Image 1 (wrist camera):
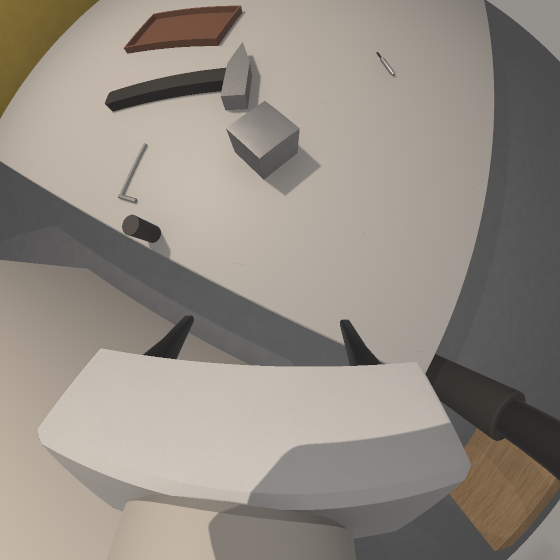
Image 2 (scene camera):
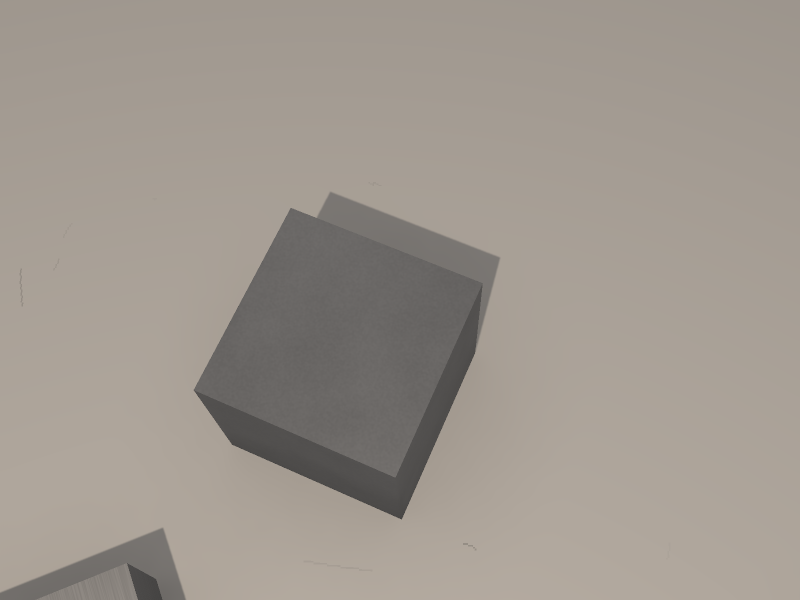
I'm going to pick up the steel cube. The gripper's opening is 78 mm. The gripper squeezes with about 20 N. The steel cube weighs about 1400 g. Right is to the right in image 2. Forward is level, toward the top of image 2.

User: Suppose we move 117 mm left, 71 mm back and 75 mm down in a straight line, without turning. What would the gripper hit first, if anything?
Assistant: Nothing
